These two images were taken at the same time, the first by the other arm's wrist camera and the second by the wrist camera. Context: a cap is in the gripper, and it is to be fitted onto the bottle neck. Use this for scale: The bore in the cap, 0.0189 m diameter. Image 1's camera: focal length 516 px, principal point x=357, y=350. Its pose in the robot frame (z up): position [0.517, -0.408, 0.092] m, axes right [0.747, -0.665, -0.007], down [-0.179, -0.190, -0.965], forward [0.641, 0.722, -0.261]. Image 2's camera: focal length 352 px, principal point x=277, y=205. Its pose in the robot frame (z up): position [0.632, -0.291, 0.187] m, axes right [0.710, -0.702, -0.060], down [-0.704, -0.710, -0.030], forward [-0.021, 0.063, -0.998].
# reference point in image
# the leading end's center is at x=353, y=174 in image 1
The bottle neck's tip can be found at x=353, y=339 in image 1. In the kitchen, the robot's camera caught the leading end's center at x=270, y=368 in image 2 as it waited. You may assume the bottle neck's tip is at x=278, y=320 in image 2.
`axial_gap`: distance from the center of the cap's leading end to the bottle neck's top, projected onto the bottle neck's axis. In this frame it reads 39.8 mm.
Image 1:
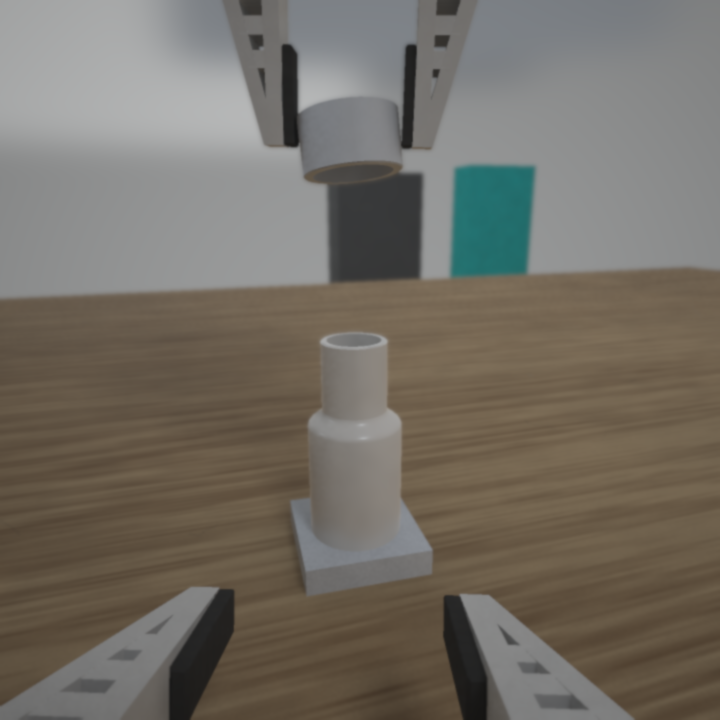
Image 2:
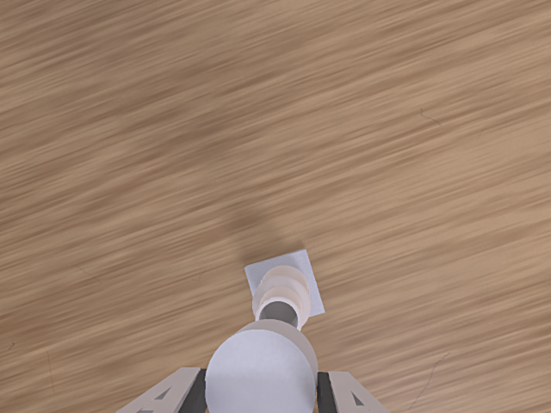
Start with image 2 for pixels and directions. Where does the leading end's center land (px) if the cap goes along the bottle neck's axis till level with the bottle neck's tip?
x=279, y=320

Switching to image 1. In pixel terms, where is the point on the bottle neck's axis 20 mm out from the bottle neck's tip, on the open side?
x=353, y=260

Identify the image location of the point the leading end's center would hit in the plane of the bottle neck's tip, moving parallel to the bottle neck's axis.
x=354, y=339

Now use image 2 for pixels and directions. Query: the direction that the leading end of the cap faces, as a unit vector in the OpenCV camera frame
[0.16, 0.15, 0.98]

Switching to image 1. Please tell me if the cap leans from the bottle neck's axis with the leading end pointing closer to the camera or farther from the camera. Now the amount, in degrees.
Closer, 7°

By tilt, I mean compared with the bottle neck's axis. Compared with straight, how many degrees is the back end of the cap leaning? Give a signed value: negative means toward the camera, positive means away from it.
+7°

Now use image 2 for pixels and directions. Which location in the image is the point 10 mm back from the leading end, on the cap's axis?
x=261, y=382

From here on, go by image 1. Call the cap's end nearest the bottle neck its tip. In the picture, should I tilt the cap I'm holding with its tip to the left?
Yes

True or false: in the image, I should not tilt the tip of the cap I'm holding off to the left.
False

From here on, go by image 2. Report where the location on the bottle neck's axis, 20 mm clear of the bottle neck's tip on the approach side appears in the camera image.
x=274, y=340

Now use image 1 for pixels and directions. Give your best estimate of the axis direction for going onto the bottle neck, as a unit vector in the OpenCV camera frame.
[0.01, 0.97, 0.26]

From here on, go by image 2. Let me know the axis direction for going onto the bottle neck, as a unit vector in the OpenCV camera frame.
[0.06, 0.03, 1.00]

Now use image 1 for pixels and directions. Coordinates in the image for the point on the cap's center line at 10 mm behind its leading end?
x=348, y=129
